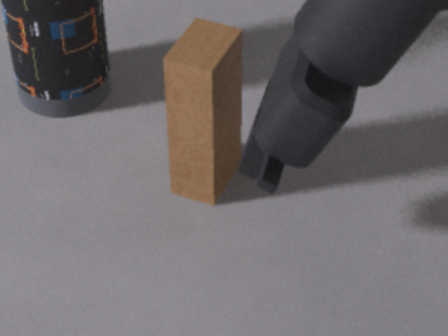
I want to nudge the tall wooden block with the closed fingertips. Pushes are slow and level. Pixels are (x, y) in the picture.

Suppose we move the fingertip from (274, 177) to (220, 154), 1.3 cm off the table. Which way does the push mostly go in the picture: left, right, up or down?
left

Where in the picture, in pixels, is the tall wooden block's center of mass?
(205, 114)

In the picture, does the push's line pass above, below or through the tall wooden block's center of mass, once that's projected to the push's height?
Above it

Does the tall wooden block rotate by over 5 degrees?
Yes.
